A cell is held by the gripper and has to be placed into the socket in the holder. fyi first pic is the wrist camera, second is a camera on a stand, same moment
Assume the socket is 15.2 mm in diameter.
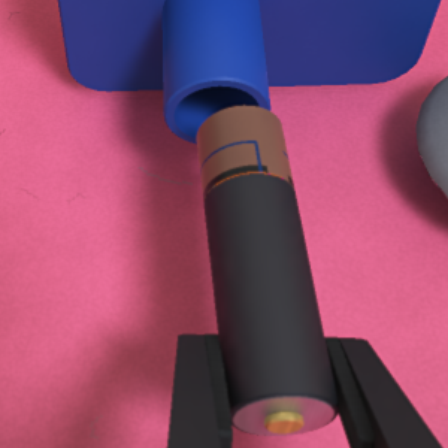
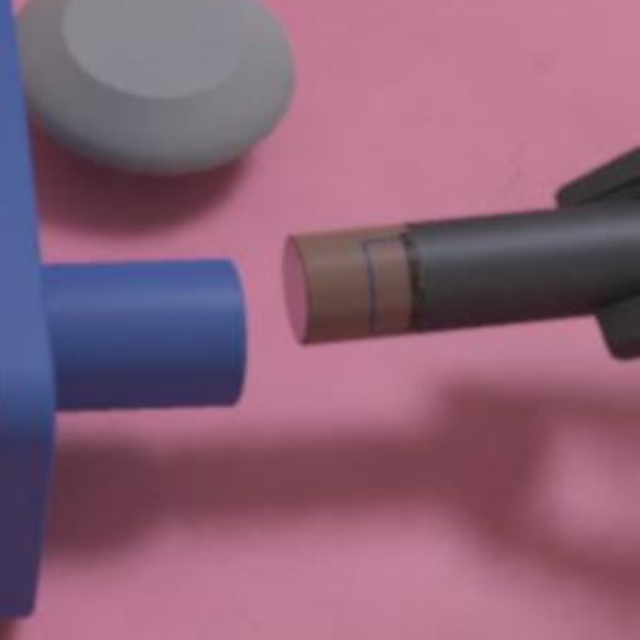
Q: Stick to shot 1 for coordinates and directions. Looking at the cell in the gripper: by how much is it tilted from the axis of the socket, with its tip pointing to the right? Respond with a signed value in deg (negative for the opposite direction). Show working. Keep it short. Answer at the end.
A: Tip at [238, 133]
50 mm back along its center line: [283, 417]
If it were straight, that would be at [262, 425]
The difference has a component of 20.5 px to the right
At about 7.78 px/mm, that's 20.5 / 7.78 = 2.6 mm
Its back end leans asin(2.6 / 50) = 3° that way, so its tip points to the left
Final answer: -3

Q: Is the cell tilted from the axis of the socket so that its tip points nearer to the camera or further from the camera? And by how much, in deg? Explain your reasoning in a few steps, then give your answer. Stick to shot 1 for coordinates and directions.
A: Tip at [238, 133]
50 mm back along its center line: [283, 417]
If it were straight, that would be at [262, 425]
The difference has a component of 6.3 px nearer to the camera
At about 2.55 px/mm, that's 6.3 / 2.55 = 2.5 mm
Its back end leans asin(2.5 / 50) = 3° that way, so its tip points further from the camera
Final answer: 3° further

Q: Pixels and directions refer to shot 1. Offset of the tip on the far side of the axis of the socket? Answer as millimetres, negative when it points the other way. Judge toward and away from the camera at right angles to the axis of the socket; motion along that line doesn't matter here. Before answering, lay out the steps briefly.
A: Shot 1: tip at [238, 133], socket at [216, 114]
Shot 2: tip at [293, 290], socket at [232, 332]
Let g be the gap along the axis, d the offset away from shot 1's camera, and s the offset to the right in shot 1
s ≈ 3.5 mm
In shot 1 it looks 3.4 mm out along the axis: 0.77 g + 0.64 d - 0.01 s = 3.4
In shot 2 it looks 7.9 mm out along the axis: 0.98 g - 0.17 d - 0.1 s = 7.9
Solving: g = 7.7 mm, d = -3.9 mm
Final answer: -3.9

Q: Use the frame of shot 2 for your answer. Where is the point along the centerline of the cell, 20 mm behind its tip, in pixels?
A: [449, 274]

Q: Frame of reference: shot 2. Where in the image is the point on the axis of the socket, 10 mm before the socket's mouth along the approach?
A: [310, 329]

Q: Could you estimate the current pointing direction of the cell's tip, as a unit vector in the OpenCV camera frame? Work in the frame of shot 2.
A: [-0.99, 0.10, -0.05]

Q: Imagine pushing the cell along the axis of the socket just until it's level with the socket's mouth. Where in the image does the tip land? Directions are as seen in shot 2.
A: [233, 292]

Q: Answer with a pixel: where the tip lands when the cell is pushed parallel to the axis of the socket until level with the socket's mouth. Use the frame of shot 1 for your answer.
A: [236, 98]

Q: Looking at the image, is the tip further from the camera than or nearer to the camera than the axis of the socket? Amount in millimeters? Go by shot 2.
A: 1.5 mm nearer
